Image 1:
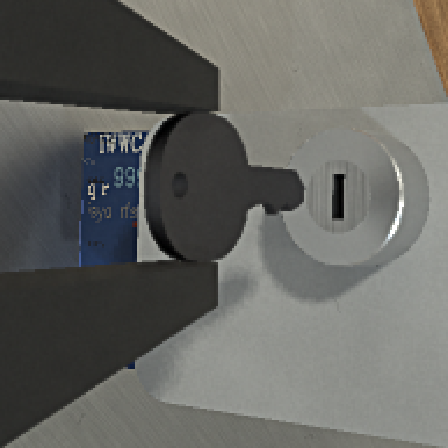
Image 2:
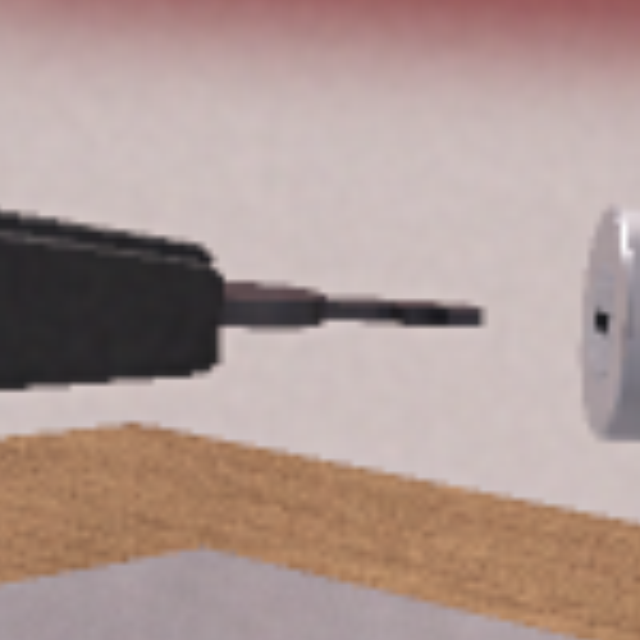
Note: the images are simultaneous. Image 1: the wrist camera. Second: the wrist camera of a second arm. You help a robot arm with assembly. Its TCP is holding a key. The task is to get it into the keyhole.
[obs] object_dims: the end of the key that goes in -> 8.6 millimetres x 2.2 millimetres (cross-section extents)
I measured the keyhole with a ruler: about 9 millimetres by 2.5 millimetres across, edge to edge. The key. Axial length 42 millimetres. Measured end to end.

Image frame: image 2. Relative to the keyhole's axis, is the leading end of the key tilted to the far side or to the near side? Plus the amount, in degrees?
0°
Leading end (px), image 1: [299, 194]
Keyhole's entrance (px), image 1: [338, 196]
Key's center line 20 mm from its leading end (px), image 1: [237, 189]
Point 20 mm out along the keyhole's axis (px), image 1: [284, 192]
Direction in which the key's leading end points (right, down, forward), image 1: [0.55, 0.05, 0.83]
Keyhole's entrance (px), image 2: [602, 322]
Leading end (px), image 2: [482, 317]
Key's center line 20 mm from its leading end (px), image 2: [313, 307]
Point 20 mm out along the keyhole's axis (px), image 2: [435, 313]
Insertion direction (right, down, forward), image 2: [0.99, 0.06, 0.09]
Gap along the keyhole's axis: 14.4 mm
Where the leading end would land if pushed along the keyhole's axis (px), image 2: [602, 324]
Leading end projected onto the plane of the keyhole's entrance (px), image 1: [337, 197]
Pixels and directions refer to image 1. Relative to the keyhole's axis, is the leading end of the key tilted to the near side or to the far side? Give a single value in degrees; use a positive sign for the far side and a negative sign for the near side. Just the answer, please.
0
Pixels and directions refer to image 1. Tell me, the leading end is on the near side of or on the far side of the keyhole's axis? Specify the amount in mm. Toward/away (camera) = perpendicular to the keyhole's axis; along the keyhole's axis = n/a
0.1 mm to the far side
